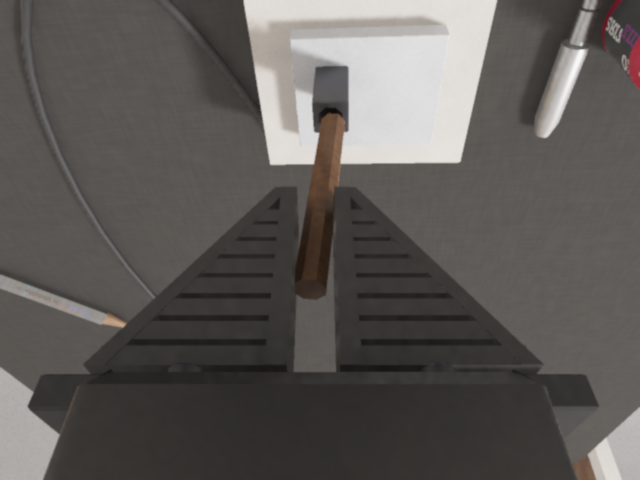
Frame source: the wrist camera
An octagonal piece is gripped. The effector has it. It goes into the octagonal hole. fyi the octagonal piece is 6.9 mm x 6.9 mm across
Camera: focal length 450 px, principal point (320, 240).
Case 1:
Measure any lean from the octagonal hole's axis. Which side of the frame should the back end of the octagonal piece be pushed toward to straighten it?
Right
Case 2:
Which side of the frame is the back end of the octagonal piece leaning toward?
Left
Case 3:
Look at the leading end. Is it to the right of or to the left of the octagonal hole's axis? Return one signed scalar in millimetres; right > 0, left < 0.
1
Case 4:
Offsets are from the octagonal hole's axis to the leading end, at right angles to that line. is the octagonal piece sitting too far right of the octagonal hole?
yes
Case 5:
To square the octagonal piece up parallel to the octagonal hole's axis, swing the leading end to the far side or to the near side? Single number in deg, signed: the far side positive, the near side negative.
0
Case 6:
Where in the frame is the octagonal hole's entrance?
(330, 117)
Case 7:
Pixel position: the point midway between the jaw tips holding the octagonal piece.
(315, 210)
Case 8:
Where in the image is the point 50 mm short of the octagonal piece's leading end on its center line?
(314, 253)
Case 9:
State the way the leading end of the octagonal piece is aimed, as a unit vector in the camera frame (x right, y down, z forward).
[0.10, -0.74, 0.67]
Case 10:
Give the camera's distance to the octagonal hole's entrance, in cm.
13.9 cm
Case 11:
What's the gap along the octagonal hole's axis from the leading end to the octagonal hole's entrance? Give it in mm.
3 mm
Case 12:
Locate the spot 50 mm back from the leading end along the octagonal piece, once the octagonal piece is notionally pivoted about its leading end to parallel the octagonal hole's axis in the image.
(327, 253)
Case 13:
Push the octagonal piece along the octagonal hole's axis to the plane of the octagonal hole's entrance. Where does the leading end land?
(333, 118)
